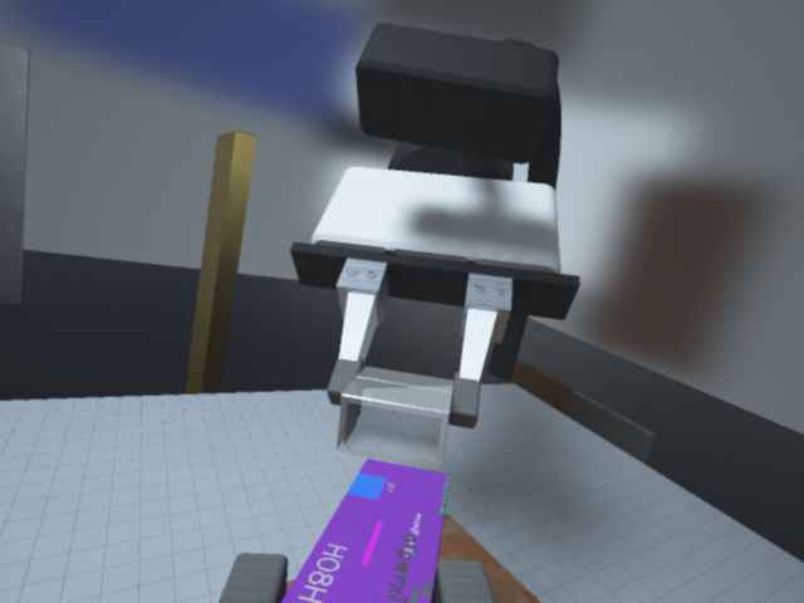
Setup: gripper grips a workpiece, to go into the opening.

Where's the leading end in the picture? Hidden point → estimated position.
(406, 480)

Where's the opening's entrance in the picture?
(391, 432)

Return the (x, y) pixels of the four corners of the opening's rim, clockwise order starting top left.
(347, 402), (441, 418), (435, 463), (343, 446)

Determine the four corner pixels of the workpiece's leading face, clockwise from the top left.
(369, 459), (447, 474), (444, 501), (366, 485)

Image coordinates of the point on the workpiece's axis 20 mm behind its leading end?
(391, 523)

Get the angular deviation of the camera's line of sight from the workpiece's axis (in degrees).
29

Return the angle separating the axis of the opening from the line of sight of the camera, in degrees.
27

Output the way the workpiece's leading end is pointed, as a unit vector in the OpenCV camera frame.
[0.18, -0.08, 0.98]

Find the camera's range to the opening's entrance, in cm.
13.3 cm

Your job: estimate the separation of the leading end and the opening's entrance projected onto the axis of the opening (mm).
11

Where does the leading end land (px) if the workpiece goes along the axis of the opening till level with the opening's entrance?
(411, 460)

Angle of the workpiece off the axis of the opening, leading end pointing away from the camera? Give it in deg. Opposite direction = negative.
3

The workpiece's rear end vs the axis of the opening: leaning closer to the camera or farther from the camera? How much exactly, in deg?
3° closer

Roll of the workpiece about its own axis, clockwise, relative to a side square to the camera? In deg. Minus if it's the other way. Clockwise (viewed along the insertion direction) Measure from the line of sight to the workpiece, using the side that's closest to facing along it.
-12

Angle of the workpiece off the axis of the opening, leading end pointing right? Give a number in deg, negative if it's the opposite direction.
2

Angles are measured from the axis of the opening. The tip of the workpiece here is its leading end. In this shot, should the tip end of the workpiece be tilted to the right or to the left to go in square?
It should be tilted to the left.

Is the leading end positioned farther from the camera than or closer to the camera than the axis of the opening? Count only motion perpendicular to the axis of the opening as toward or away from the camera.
farther

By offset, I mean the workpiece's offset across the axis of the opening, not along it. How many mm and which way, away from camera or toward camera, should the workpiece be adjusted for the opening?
6 mm toward the camera.

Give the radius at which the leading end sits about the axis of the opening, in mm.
10
